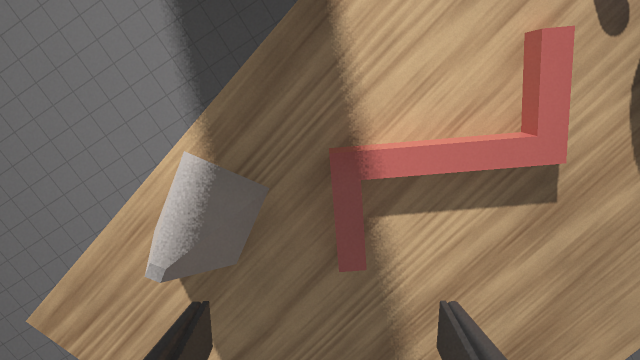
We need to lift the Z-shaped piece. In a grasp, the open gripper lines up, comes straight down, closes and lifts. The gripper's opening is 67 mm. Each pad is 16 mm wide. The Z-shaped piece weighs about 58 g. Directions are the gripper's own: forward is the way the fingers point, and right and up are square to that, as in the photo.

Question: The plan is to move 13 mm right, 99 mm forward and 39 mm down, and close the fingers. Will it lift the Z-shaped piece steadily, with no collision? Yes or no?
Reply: No
